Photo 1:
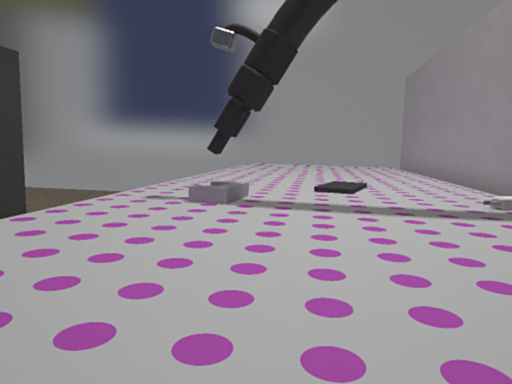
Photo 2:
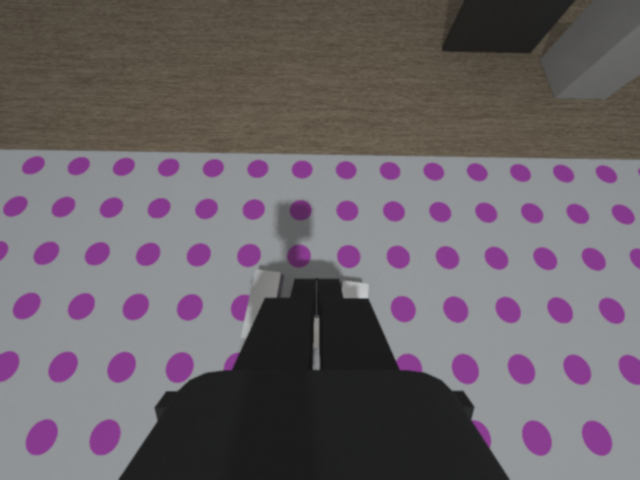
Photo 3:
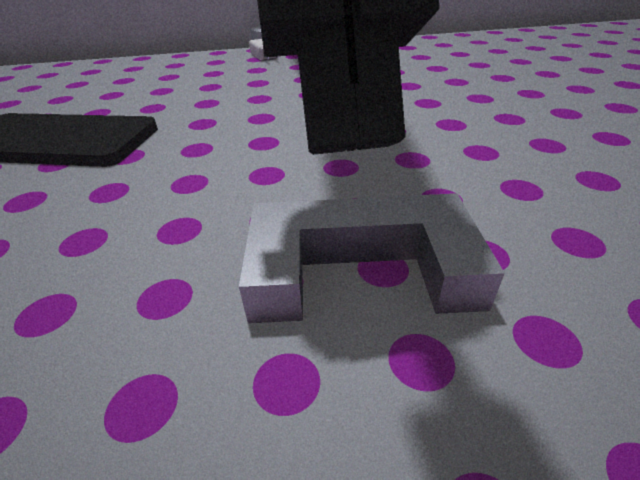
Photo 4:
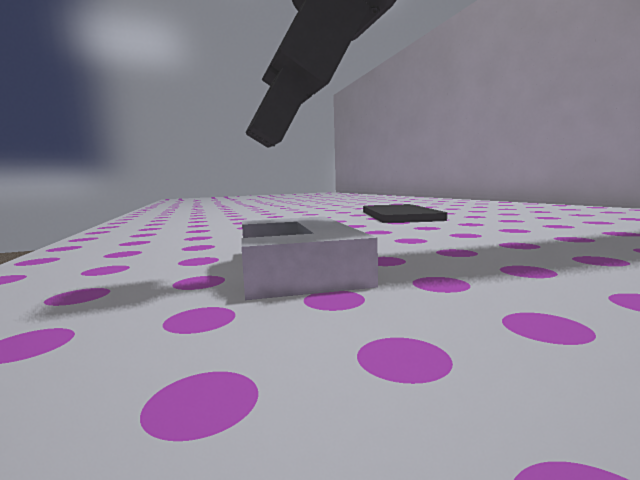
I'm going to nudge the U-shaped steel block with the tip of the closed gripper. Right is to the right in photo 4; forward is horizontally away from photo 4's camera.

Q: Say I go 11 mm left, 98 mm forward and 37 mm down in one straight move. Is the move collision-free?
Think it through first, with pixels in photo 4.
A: Path of the gripper's tip: [261, 138] to [269, 198]
Height above the table: 71 mm to 34 mm
Nothing is in the way.
Answer: Yes
